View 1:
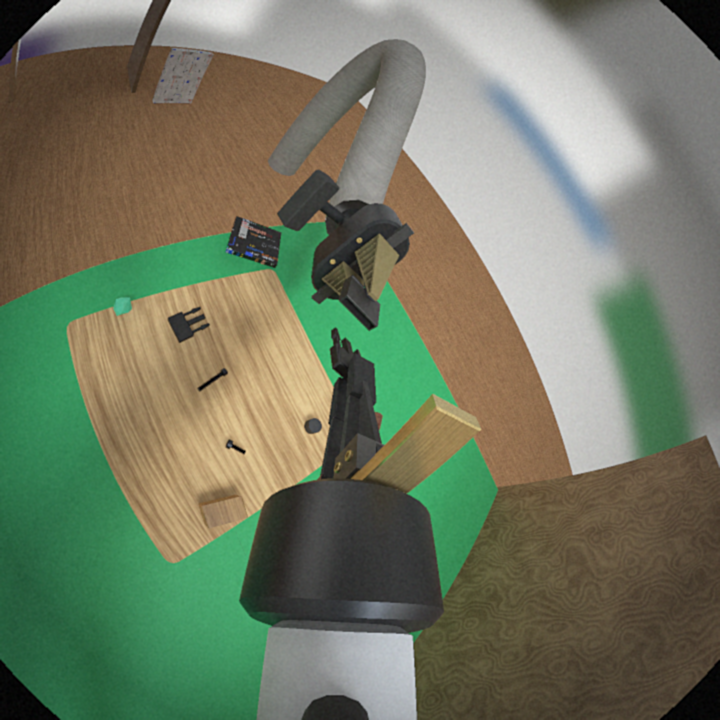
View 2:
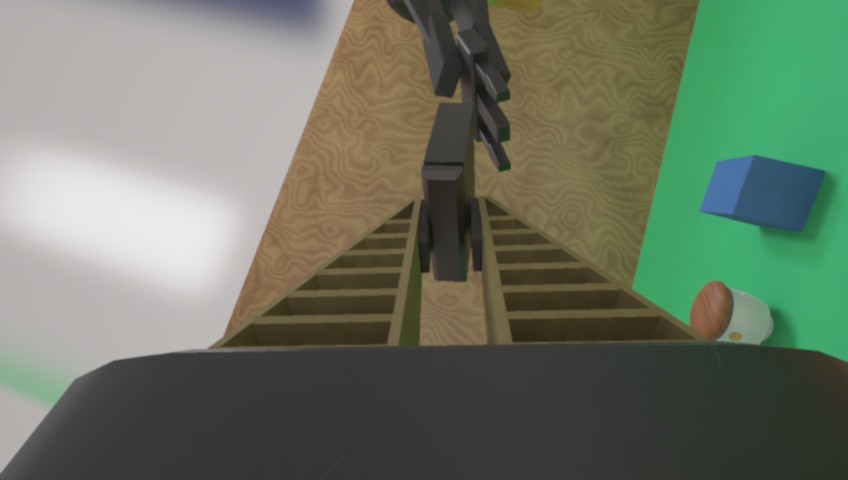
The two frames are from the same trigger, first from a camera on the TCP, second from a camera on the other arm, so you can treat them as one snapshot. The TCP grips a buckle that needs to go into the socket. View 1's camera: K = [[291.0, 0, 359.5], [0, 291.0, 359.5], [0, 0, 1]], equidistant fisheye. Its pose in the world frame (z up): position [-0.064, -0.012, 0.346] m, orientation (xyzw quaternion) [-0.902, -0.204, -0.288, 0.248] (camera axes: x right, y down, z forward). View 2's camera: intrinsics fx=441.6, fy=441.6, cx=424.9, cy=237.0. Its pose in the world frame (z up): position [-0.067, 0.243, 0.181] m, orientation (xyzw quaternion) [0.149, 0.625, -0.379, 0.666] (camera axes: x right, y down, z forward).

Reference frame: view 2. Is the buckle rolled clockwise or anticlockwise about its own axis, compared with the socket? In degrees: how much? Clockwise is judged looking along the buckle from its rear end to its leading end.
Clockwise, 2.6°
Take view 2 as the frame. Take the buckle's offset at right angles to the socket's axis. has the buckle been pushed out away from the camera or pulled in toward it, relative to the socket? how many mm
pushed out away from the camera, 2.3 mm
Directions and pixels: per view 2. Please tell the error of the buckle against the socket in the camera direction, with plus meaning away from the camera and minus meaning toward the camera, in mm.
+2.3 mm
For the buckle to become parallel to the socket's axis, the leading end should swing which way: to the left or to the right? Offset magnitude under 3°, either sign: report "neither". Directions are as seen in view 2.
Left
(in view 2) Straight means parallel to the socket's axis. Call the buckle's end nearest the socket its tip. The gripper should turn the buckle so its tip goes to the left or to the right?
So the tip goes to the left.
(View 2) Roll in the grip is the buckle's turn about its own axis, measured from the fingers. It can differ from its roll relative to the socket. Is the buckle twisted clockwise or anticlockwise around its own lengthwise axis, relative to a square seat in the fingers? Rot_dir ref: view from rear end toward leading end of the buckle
Clockwise
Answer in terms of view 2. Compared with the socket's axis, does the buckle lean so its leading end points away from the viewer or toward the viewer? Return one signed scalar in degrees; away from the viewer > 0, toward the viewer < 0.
-3.6
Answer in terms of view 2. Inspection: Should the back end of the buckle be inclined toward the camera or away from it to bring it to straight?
The back end should be inclined 3.6° toward the camera.
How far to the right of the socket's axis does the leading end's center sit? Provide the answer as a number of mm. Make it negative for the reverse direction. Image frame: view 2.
12.6
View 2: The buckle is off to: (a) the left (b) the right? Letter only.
b
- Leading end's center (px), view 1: (345, 341)
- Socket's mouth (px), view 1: (358, 314)
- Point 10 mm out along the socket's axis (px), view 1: (356, 322)
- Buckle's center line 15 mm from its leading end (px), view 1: (348, 352)
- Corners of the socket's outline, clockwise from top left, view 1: (341, 301), (347, 297), (375, 326), (369, 329)
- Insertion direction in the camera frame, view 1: [0.12, -0.73, 0.68]
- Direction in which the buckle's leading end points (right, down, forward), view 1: [-0.16, -0.58, 0.80]
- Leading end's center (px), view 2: (504, 134)
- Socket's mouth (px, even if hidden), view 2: (459, 160)
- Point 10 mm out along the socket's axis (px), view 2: (462, 141)
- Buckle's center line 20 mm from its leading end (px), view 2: (487, 106)
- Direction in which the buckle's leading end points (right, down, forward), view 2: [0.17, 0.66, -0.73]
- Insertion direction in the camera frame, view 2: [-0.16, 0.70, -0.69]
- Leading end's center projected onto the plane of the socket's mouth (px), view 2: (501, 171)
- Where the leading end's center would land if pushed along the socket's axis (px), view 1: (349, 324)
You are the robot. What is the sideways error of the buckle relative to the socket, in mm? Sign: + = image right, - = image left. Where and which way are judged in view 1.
-5.2 mm
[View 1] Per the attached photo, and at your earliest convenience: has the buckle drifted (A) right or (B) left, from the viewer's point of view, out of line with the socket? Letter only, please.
B
